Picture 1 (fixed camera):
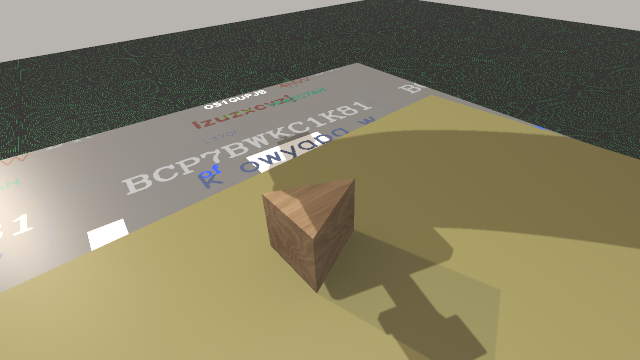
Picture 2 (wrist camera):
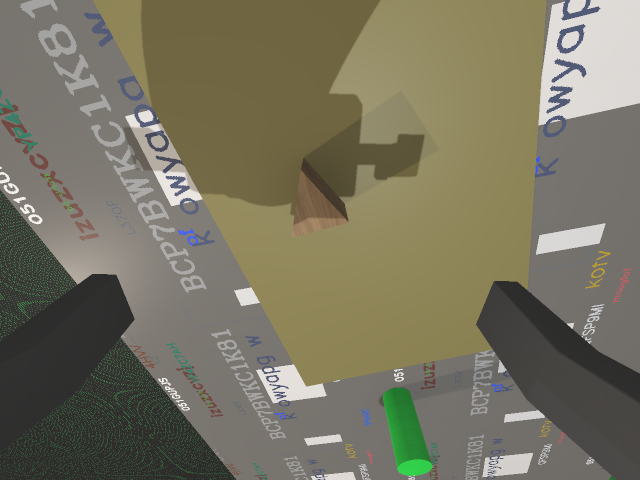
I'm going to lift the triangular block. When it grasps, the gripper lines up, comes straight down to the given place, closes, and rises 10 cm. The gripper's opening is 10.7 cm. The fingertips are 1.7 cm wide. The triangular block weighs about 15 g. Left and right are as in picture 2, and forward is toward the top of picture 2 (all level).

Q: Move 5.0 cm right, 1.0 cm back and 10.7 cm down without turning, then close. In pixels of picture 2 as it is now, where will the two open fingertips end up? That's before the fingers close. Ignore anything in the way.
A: (308, 201) and (469, 204)

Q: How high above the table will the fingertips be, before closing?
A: 1.9 cm

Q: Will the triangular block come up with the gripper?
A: No.

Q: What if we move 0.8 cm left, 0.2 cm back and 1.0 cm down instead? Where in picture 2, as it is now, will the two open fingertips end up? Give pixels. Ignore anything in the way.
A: (122, 281) and (441, 287)

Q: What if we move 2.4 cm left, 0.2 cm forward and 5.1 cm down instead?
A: (140, 220) and (374, 225)

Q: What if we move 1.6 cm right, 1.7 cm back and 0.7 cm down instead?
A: (202, 322) and (506, 327)

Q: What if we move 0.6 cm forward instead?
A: (119, 282) and (490, 289)

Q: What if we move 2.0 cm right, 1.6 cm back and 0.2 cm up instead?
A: (202, 340) and (533, 345)

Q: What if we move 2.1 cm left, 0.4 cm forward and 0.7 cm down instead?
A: (70, 271) and (411, 277)

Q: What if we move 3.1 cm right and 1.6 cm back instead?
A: (238, 337) and (562, 341)
